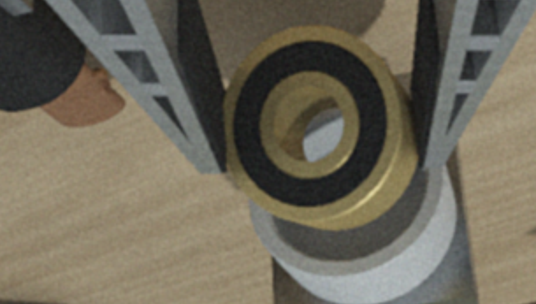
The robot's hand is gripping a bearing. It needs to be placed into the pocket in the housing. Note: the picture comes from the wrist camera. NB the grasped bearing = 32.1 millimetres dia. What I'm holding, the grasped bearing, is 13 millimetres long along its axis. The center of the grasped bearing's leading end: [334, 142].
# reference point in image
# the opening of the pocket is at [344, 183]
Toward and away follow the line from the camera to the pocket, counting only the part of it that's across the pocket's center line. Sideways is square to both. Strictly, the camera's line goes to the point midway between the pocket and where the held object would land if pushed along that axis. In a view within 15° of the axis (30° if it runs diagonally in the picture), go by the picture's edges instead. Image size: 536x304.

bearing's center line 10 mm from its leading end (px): [314, 128]
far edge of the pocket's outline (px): [311, 123]
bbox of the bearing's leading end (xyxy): [253, 53, 419, 229]
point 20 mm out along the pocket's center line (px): [310, 124]
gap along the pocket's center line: 12.1 mm
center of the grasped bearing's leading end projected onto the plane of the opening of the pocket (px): [353, 176]

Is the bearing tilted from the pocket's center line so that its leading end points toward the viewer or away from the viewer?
away

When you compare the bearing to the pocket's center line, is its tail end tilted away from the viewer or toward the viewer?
toward

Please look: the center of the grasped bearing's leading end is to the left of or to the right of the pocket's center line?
right

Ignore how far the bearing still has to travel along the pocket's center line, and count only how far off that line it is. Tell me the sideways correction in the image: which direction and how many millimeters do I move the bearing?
Left, 2.2 mm

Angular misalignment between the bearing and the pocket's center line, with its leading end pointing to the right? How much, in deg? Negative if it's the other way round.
11

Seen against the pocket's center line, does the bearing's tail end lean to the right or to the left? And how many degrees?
11° left

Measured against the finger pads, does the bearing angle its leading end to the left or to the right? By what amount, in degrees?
19° right
